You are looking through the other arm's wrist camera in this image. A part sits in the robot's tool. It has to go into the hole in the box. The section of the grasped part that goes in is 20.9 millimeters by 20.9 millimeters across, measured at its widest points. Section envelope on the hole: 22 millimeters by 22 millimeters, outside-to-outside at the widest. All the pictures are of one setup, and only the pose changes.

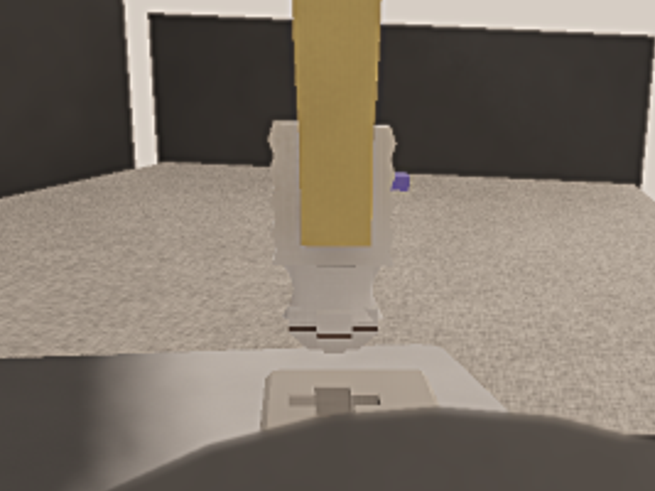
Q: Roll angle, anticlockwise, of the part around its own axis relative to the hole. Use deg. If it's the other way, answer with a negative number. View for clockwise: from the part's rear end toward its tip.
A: 0

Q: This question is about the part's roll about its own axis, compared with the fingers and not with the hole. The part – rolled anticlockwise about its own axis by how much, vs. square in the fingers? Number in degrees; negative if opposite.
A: 0

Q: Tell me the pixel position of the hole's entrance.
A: (333, 399)

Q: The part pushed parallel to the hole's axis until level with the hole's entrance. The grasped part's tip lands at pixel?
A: (333, 399)

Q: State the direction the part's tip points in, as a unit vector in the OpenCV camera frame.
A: [-0.04, 0.94, 0.34]

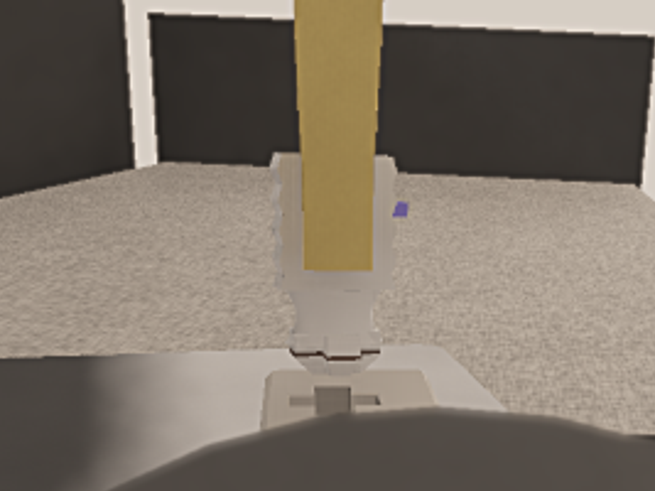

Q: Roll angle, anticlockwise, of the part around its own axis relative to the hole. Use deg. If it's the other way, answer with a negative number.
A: 11

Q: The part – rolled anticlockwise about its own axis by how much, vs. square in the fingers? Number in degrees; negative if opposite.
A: 11

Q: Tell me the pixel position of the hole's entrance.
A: (333, 399)

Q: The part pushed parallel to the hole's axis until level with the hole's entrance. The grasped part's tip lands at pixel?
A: (335, 396)

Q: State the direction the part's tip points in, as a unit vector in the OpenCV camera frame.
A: [-0.03, 0.96, 0.28]

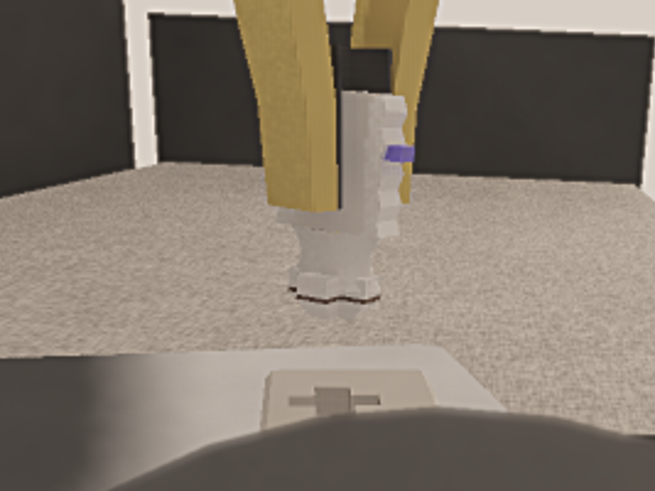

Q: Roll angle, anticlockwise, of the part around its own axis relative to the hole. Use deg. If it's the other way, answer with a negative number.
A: -32

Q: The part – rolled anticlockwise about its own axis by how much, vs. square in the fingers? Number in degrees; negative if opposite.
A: 15

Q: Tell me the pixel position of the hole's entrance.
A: (333, 399)

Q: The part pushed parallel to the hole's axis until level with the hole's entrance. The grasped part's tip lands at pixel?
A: (333, 396)

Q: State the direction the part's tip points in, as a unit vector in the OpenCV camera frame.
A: [-0.09, 0.94, 0.33]

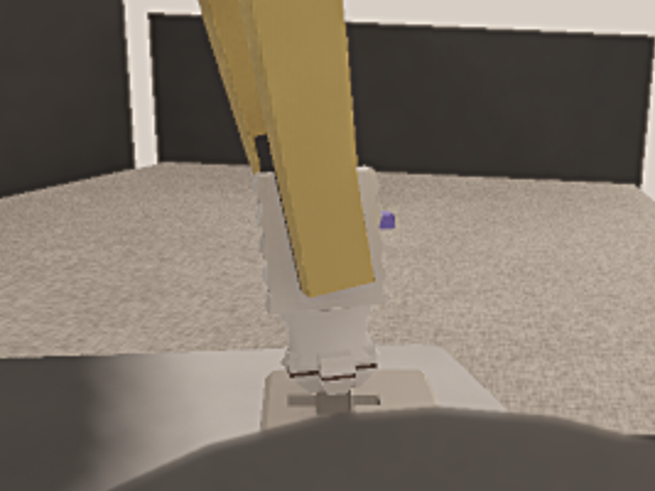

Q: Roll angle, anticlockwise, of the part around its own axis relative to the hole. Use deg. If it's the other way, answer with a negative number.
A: 8

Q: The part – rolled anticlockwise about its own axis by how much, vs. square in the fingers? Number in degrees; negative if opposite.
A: -6

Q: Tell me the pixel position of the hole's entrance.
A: (333, 399)

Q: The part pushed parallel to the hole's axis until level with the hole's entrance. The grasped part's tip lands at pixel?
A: (333, 399)

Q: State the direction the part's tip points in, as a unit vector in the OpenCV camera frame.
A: [0.04, 0.94, 0.35]
